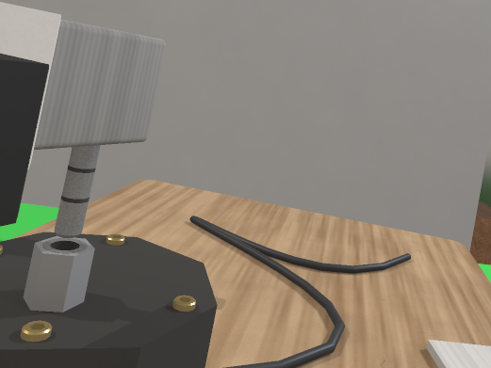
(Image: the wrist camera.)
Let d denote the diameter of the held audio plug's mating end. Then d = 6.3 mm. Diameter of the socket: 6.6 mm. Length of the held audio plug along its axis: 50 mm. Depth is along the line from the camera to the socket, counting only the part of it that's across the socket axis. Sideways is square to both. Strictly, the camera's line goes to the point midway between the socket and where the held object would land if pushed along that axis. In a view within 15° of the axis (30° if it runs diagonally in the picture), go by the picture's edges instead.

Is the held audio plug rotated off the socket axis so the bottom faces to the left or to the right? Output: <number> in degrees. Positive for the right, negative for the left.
0
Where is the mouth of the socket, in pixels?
x=65, y=245
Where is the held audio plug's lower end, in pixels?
x=67, y=235
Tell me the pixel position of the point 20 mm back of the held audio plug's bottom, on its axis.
x=84, y=156
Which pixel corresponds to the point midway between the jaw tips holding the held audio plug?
x=107, y=80
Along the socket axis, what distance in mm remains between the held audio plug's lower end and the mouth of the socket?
3 mm
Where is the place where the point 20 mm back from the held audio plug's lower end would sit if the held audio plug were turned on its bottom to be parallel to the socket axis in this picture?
x=84, y=156
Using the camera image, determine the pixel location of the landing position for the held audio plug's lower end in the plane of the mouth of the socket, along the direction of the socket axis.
x=65, y=245
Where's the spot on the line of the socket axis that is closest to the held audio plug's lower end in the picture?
x=67, y=235
